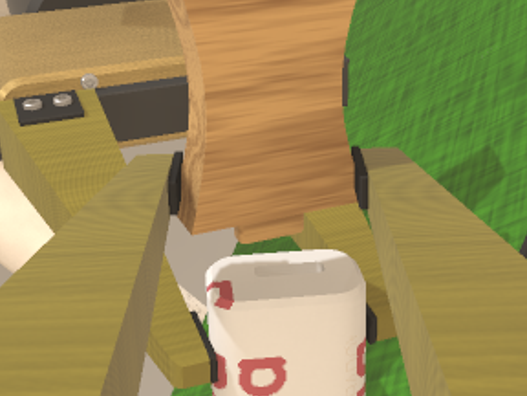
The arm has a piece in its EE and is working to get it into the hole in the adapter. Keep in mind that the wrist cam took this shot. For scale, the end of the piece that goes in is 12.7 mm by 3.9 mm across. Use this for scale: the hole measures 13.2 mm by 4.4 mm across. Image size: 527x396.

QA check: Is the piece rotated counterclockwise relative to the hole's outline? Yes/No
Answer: Yes
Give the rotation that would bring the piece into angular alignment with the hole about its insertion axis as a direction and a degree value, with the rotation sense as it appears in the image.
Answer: clockwise 16 deg
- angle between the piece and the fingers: 90°
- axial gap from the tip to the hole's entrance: 9.3 mm
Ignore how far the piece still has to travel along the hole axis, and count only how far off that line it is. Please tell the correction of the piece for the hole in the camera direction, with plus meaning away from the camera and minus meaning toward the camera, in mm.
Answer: +4.0 mm
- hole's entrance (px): (289, 269)
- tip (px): (269, 234)
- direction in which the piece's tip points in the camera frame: [0.02, 0.94, 0.35]
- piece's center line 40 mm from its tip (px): (263, 14)
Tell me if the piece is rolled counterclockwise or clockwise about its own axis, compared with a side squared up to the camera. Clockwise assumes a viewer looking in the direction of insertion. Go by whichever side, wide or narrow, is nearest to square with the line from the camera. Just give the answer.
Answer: counterclockwise
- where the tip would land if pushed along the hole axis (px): (270, 279)
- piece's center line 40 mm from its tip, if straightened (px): (263, 14)
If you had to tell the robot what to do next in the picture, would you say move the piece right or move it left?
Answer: I'd say move it right.
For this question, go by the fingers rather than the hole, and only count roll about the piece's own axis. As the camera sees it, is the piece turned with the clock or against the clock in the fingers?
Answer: against
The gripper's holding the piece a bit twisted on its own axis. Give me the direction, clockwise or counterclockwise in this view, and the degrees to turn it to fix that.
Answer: Clockwise, 22°
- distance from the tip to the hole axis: 5.3 mm
